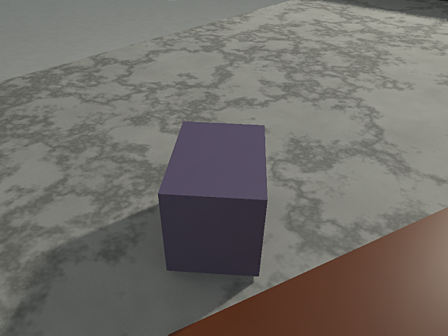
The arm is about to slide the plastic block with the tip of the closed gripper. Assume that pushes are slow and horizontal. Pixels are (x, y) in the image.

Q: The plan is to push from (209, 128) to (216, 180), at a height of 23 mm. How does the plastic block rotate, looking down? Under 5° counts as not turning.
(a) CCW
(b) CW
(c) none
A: c
